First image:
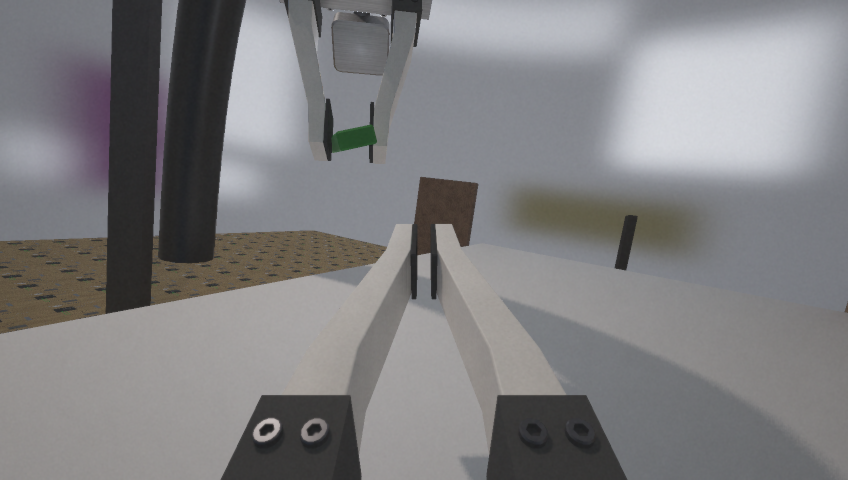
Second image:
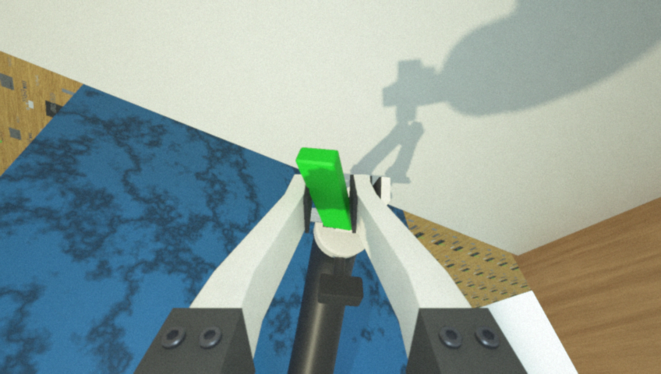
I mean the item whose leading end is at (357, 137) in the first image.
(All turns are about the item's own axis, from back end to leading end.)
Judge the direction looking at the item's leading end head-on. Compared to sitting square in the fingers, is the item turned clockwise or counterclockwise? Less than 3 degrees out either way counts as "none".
Counterclockwise
